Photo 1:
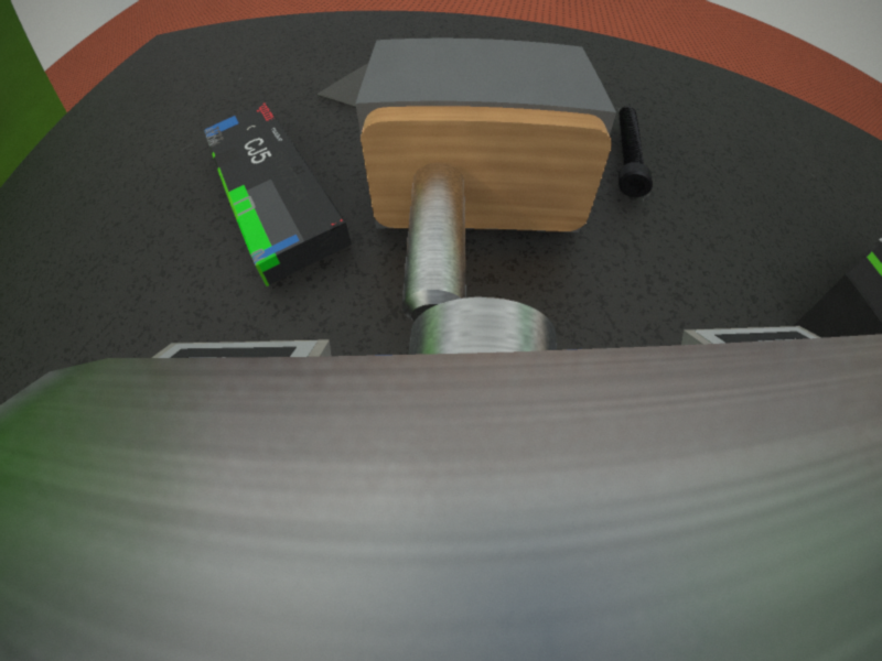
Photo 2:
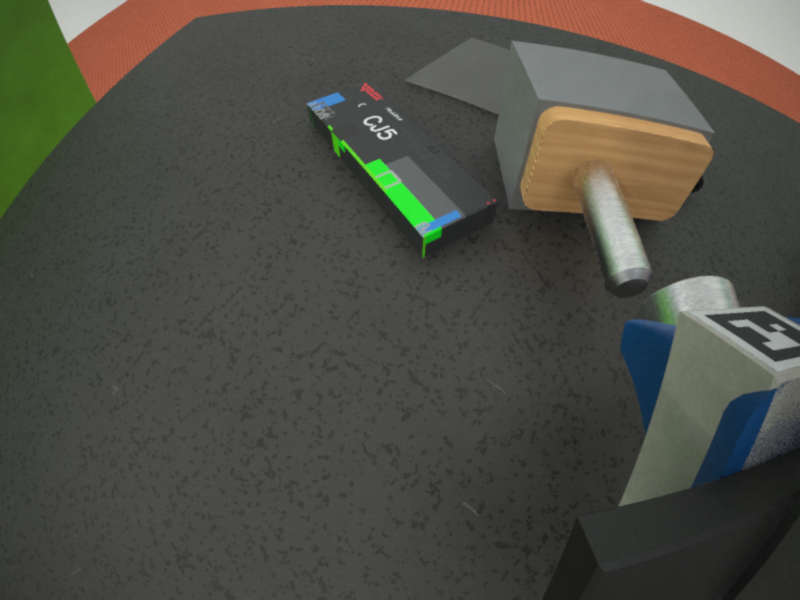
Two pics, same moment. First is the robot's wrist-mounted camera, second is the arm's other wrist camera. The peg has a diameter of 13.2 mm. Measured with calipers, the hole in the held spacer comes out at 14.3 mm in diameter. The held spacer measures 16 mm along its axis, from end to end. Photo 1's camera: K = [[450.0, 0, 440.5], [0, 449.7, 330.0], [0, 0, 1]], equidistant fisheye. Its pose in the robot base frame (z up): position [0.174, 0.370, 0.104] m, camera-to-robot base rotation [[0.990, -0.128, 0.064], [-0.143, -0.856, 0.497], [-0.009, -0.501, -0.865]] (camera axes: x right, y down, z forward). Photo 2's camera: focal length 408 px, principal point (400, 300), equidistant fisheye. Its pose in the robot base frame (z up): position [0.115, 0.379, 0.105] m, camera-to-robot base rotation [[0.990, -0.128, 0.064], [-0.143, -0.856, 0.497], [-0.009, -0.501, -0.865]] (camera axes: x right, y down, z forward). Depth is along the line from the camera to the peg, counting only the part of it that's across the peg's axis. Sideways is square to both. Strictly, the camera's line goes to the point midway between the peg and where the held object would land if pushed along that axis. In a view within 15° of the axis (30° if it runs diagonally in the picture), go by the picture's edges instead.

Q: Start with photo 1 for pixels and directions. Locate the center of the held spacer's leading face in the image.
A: (483, 336)
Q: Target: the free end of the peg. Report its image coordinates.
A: (433, 316)
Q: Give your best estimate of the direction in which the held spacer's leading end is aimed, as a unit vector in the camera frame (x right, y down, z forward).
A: [0.07, -0.86, 0.50]
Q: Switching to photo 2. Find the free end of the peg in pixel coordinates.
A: (631, 288)
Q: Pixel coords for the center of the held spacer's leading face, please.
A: (685, 304)
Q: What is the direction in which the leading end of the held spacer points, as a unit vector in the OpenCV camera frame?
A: [0.07, -0.86, 0.50]
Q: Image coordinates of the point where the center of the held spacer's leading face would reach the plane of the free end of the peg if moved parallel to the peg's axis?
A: (674, 272)
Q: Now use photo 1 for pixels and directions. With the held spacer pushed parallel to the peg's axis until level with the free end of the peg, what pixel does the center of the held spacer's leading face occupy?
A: (482, 294)
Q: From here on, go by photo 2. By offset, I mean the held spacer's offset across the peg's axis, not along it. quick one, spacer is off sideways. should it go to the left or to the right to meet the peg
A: to the left
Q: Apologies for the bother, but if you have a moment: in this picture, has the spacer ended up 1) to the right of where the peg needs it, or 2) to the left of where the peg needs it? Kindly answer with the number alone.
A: 1
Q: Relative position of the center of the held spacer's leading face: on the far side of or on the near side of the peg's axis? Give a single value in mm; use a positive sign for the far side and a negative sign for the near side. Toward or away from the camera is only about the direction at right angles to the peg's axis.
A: -0.4
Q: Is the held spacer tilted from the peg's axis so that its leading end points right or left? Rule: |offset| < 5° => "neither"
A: neither
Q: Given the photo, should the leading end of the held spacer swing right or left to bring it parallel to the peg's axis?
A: Left
